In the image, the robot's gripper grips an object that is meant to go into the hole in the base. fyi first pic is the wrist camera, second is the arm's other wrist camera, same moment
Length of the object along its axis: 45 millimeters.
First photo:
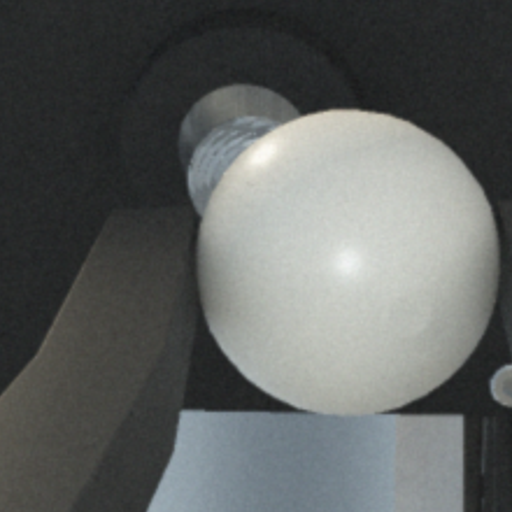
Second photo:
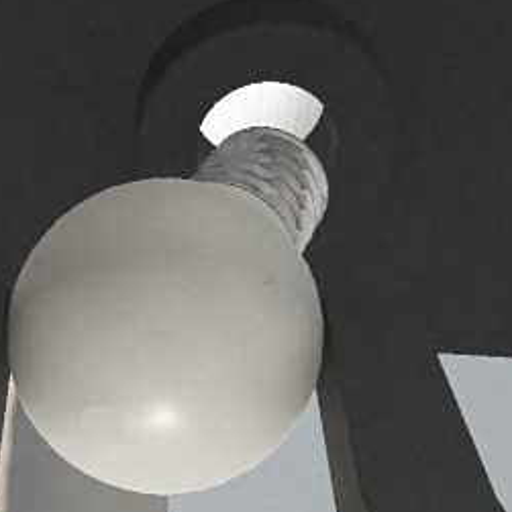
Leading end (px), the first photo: (244, 172)
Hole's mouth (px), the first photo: (244, 148)
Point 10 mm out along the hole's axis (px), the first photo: (240, 178)
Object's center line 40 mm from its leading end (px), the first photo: (385, 294)
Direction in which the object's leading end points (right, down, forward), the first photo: [-0.38, -0.30, 0.88]
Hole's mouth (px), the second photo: (266, 148)
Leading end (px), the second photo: (268, 182)
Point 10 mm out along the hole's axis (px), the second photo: (272, 189)
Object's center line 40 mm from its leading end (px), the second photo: (127, 390)
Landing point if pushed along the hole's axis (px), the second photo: (263, 148)
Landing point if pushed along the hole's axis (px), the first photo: (247, 147)
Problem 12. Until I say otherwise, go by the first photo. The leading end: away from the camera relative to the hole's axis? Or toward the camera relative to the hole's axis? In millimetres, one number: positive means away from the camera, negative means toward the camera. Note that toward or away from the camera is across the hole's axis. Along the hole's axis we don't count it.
0
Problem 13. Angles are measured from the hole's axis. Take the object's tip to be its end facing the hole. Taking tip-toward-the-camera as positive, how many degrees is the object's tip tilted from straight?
-7 degrees
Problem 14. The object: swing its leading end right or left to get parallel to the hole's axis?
Right
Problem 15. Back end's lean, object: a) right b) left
a
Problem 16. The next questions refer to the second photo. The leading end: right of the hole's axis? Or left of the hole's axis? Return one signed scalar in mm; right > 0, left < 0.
0
